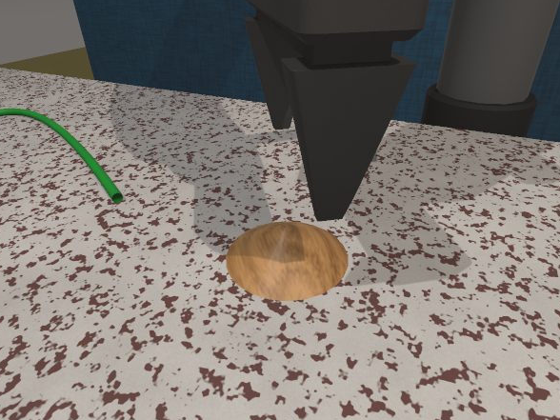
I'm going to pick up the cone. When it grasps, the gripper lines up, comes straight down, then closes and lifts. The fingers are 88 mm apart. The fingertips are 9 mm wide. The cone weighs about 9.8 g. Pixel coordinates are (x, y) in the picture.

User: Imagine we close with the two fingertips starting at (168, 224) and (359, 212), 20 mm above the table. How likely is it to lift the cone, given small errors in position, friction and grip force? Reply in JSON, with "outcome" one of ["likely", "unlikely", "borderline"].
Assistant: {"outcome": "unlikely"}
